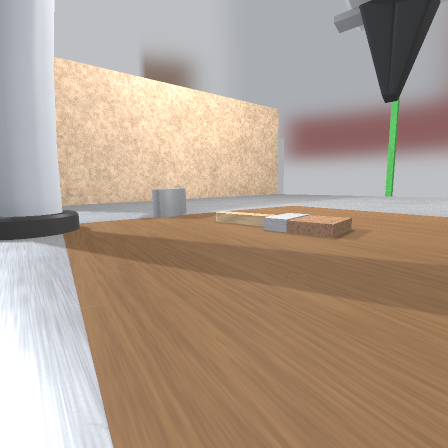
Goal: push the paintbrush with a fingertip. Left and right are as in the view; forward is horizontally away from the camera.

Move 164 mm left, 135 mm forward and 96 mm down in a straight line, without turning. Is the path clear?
Yes
